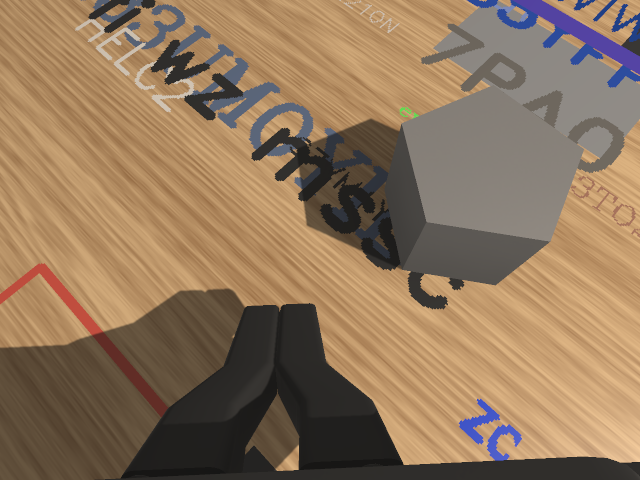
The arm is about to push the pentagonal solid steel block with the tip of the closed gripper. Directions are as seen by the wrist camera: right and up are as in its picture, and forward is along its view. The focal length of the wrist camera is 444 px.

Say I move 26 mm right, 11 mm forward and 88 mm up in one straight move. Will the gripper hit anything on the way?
No

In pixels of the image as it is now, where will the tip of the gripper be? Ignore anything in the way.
(373, 12)
